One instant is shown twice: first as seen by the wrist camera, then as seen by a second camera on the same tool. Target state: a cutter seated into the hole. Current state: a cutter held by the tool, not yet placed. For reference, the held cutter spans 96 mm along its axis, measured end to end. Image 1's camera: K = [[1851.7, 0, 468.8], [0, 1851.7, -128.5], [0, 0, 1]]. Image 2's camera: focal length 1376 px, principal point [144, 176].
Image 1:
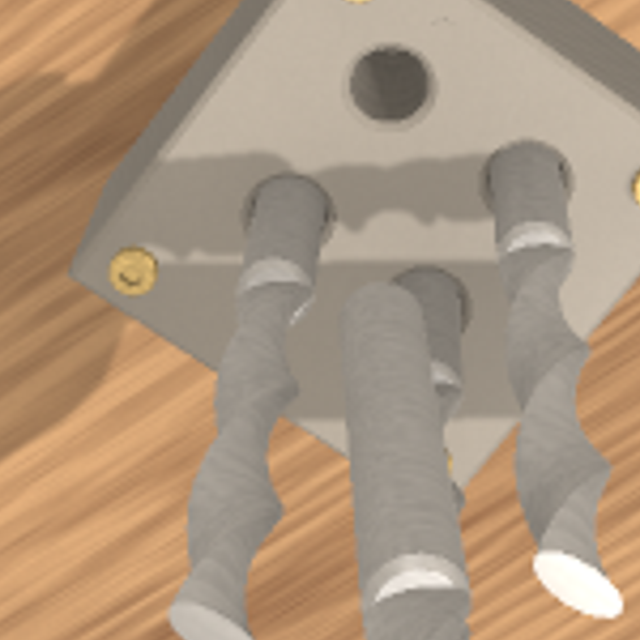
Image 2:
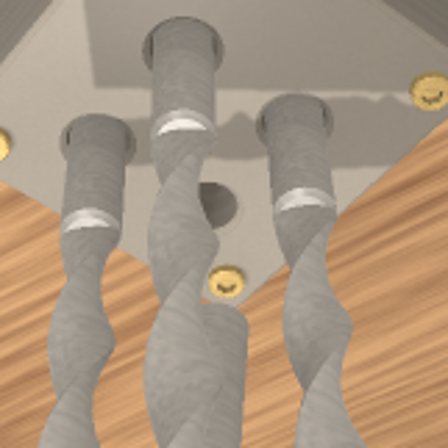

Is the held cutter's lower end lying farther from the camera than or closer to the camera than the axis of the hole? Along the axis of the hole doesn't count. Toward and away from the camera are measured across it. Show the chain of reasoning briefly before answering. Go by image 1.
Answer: Image 1: leading end at [380, 317], hole at [389, 87]
Image 2: leading end at [215, 322], hole at [206, 210]
Let g be the gap along the axis, d the offset away from image 1's camera, and s the offset to the right in image 1
s ≈ 0.4 mm
In image 1 it looks 20.9 mm out along the axis: 0.34 g + 0.94 d = 20.9
In image 2 it looks 13.0 mm out along the axis: 0.63 g - 0.77 d - 0.09 s = 13.0
Solving: g = 33.2 mm, d = 10.2 mm
So: Farther

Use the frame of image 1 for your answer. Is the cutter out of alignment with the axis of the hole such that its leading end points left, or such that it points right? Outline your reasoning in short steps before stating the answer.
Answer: Leading end at [380, 317]
30 mm back along its center line: [403, 501]
If it were straight, that would be at [369, 502]
The difference has a component of 33.7 px right
At about 13.2 px/mm, that's 33.7 / 13.2 = 2.6 mm
Its tail end leans asin(2.6 / 30) = 5° that way, so its leading end points left
So: Left
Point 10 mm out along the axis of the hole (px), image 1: [387, 121]
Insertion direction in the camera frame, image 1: [-0.02, -0.23, 0.97]
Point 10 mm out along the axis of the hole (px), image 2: [208, 257]
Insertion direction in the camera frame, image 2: [0.02, -0.61, 0.79]
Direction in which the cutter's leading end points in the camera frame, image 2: [0.11, -0.61, 0.79]
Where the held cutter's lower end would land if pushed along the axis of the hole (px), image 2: [210, 152]
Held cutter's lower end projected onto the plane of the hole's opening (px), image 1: [388, 175]
